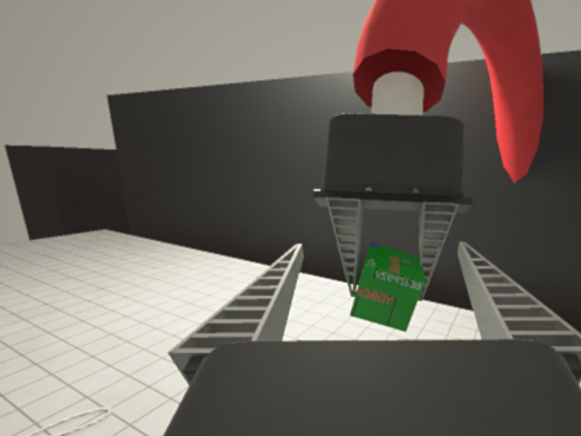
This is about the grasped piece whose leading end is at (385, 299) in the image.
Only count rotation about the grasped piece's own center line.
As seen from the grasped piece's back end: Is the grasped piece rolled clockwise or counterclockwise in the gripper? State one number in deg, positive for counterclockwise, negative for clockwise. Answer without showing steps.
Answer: 14
